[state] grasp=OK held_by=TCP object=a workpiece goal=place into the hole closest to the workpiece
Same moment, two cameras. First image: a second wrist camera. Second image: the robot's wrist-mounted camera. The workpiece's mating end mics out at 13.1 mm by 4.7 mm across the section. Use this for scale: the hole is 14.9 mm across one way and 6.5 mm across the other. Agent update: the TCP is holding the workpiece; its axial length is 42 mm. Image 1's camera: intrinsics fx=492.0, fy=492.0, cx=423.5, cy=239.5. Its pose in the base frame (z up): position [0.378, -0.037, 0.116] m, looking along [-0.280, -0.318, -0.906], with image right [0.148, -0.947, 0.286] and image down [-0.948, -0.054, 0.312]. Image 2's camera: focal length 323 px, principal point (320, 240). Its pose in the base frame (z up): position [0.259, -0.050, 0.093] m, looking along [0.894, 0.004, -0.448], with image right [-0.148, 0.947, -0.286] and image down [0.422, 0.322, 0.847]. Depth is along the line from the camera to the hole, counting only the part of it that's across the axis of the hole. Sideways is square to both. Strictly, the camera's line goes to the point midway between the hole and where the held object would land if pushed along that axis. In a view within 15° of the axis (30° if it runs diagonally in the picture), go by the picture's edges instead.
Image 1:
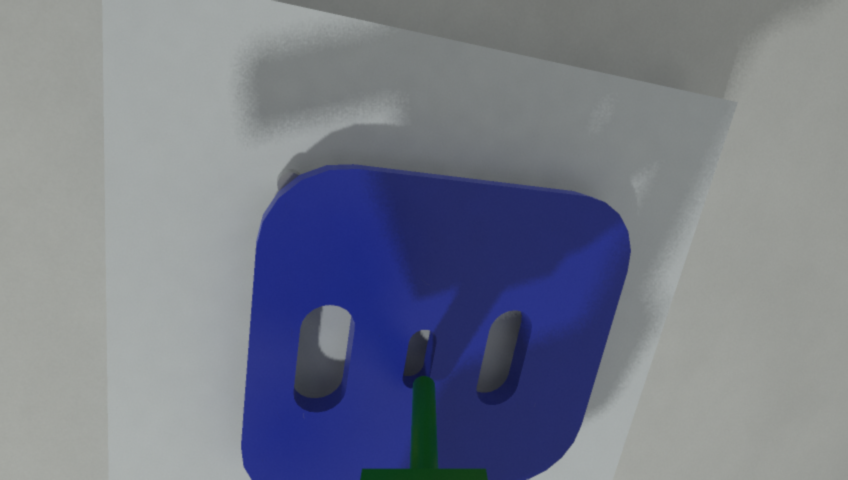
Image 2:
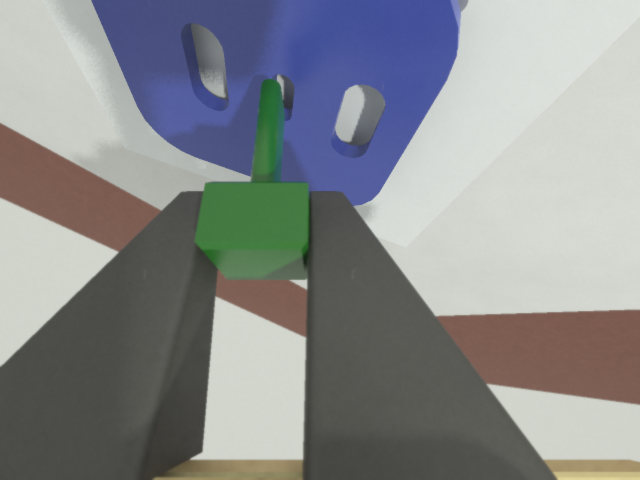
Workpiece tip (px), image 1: (423, 402)
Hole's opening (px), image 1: (419, 359)
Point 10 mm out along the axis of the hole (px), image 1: (433, 386)
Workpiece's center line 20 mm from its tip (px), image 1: (423, 471)
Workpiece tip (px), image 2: (273, 101)
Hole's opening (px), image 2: (281, 99)
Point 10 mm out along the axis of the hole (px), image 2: (268, 125)
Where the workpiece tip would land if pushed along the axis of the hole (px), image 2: (284, 81)
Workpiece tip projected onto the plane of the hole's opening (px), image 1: (414, 381)
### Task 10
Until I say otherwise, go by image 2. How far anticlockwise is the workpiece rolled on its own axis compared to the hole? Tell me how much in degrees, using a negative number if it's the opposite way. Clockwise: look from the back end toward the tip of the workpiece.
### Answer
9.5
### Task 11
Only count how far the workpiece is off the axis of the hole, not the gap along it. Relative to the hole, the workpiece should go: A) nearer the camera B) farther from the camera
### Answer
B
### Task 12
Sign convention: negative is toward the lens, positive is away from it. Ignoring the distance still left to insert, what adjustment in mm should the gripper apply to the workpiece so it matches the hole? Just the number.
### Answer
5
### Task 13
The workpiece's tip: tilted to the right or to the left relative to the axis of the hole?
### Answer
Left
